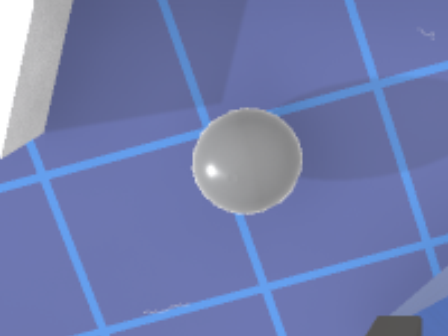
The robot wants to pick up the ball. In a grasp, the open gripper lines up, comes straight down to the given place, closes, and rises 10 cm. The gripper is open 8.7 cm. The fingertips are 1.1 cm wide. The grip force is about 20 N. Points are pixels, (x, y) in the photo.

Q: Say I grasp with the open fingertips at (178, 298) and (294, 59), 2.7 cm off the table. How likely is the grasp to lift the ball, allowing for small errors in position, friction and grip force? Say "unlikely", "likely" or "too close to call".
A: too close to call
